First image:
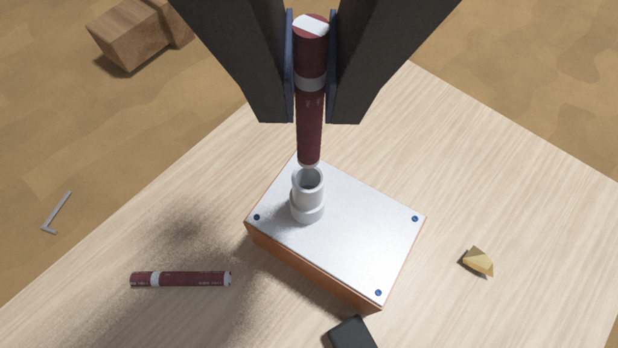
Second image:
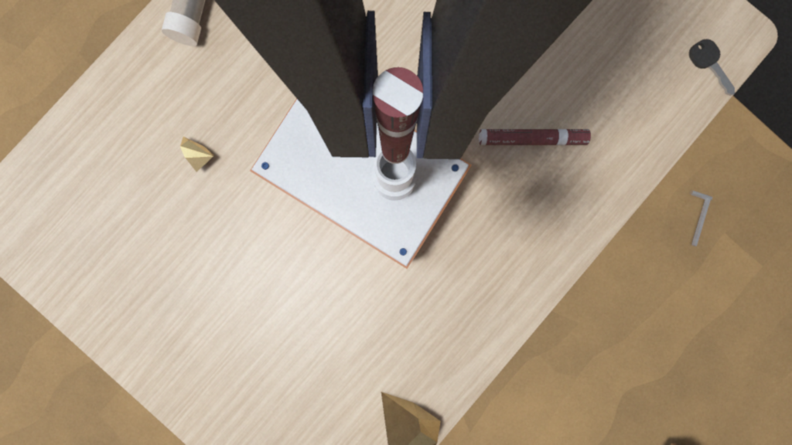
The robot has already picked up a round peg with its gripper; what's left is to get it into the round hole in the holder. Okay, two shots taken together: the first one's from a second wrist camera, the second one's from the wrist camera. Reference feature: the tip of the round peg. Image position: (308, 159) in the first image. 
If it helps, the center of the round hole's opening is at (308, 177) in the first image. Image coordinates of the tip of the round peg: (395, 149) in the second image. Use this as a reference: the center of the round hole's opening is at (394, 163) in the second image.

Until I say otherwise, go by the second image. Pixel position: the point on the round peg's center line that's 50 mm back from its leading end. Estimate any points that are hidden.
(396, 116)
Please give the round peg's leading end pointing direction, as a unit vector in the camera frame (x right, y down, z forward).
[-0.01, 0.00, 1.00]
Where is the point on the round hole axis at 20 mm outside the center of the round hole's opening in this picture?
(395, 153)
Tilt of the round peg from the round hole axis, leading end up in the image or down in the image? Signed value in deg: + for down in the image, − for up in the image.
-3
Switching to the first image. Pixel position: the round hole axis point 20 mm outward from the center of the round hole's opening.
(308, 158)
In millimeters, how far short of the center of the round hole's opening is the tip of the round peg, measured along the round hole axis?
22 mm
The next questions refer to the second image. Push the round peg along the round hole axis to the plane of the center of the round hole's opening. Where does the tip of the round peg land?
(395, 161)
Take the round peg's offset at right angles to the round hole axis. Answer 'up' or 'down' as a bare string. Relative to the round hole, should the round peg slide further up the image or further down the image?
down
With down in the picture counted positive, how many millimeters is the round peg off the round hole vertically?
-1 mm
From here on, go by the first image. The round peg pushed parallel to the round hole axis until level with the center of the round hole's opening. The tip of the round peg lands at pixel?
(307, 179)
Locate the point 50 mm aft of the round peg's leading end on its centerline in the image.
(310, 78)
